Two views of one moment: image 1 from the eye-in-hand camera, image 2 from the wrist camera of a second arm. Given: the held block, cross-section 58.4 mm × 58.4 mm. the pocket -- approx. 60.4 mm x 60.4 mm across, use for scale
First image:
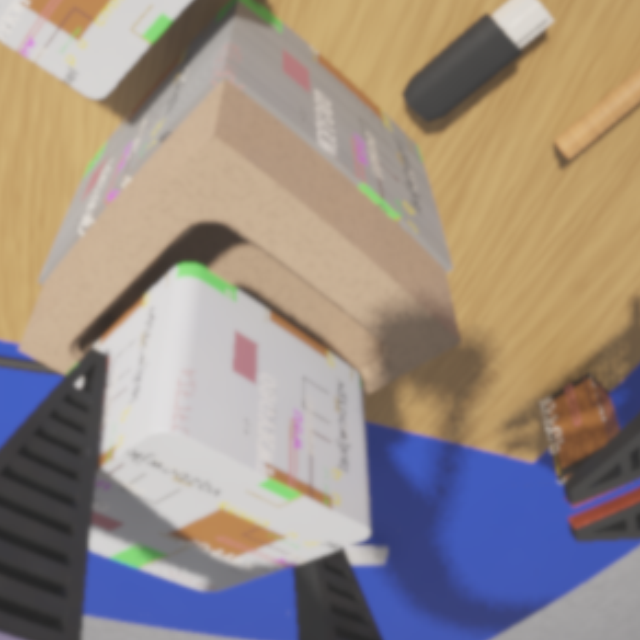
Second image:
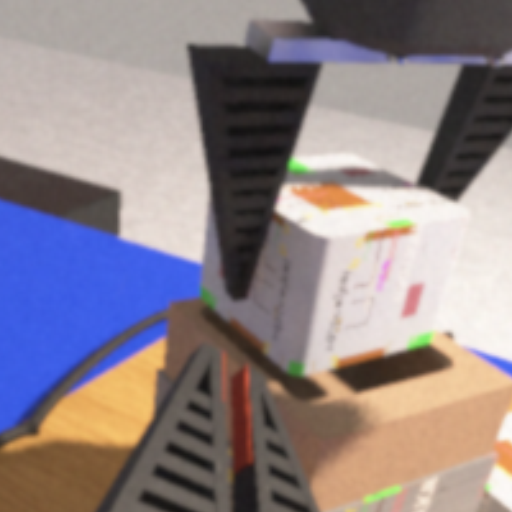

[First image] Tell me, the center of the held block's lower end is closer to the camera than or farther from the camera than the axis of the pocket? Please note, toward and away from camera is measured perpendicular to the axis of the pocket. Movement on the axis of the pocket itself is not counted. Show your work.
The first image: leading end at (208, 378), pocket at (226, 354)
The second image: leading end at (312, 315), pocket at (323, 335)
Let g be the gap along the axis, d the offset away from the first image's camera, and s the offset to the right in the first image
s ≈ -3.8 mm
In the first image it looks 6.9 mm out along the axis: 0.75 g + 0.66 d + 0.01 s = 6.9
In the second image it looks -5.0 mm across the axis (right is positive): -0.98 d - 0.19 s = -5.0
Solving: g = 4.1 mm, d = 5.8 mm
Final answer: Farther

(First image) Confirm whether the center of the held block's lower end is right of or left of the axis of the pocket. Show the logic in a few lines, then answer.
Leading end at (208, 378), pocket at (226, 354)
Gap along the axis ≈ 4.0 mm
Pushed straight in, it lands at (209, 366)
Its miss has a component of 14.8 px left
Scale that way ≈ 3.85 px/mm
Offset = 14.8 / 3.85 = 3.8 mm
Final answer: Left
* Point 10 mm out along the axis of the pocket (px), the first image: (222, 384)
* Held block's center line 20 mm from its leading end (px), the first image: (201, 443)
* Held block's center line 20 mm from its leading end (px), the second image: (323, 260)
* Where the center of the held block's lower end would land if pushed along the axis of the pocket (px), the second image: (310, 326)
